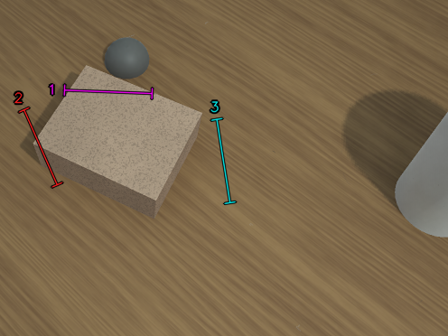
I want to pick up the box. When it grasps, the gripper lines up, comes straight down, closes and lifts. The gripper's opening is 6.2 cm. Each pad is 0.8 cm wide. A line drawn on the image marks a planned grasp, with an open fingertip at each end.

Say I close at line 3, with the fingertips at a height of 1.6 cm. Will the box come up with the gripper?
No.
